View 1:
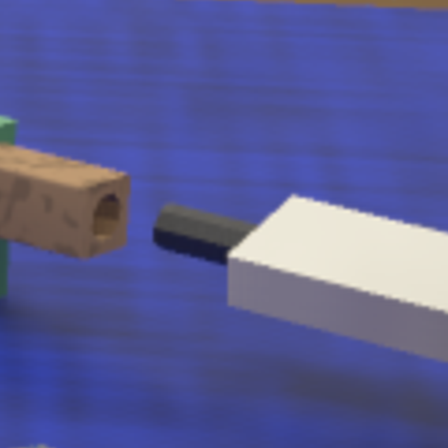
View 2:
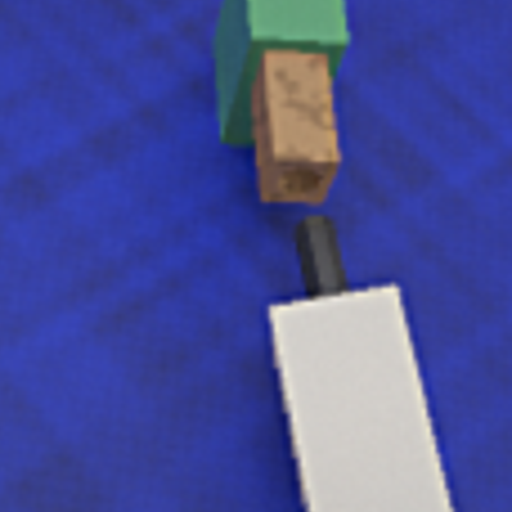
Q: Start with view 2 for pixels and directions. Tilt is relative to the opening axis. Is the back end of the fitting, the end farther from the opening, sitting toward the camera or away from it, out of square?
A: Away from it

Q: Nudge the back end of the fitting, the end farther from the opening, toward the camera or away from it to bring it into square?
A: Toward the camera

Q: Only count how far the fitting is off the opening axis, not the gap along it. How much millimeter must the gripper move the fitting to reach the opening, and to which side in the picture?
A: 1.1 mm to the left

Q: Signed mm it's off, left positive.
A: -1.1 mm

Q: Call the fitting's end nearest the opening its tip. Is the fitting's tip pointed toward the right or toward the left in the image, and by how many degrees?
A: Toward the left, 5°
